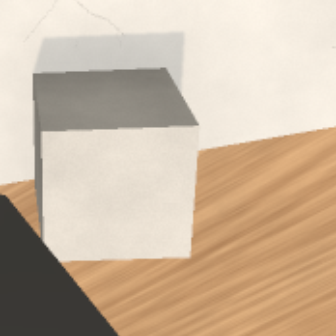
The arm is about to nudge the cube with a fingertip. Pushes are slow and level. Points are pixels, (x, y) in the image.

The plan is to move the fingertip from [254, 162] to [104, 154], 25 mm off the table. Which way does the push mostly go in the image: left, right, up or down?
left

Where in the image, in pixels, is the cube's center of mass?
[107, 160]

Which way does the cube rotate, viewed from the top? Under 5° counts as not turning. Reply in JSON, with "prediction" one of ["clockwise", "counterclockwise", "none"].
{"prediction": "none"}
